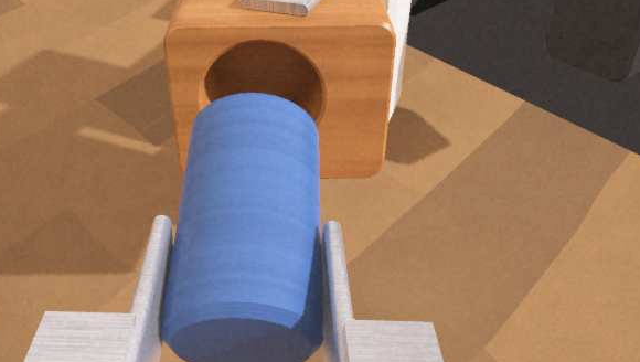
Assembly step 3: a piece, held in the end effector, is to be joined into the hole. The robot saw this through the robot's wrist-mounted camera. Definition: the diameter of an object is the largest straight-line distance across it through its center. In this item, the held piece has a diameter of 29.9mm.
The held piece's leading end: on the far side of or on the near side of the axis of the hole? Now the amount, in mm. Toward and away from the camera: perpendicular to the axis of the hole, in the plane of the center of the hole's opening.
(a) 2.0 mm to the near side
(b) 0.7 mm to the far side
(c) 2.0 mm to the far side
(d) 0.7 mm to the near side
a

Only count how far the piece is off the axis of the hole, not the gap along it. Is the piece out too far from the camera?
No

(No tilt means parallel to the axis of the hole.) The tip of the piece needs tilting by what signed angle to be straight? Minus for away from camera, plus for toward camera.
-16°

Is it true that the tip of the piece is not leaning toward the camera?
No

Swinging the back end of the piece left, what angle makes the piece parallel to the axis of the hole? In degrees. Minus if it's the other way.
0
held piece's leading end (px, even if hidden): (255, 132)
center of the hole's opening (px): (262, 99)
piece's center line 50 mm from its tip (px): (242, 332)
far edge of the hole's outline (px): (259, 150)
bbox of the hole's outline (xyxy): [201, 43, 322, 150]
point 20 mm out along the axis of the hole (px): (260, 140)
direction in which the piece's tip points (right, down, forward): [0.03, -0.78, 0.62]
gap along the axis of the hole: 19.8 mm
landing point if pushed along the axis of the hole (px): (258, 92)
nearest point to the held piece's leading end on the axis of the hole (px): (260, 140)
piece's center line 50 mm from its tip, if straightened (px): (245, 286)
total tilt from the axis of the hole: 16°
